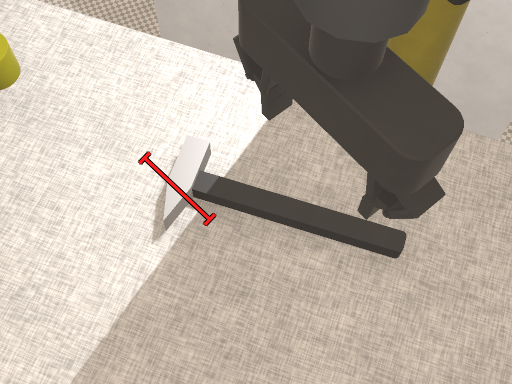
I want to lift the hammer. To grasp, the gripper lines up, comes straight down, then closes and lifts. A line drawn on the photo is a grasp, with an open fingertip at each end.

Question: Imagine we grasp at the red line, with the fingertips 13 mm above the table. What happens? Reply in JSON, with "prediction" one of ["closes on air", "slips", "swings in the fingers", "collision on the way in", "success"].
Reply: {"prediction": "success"}
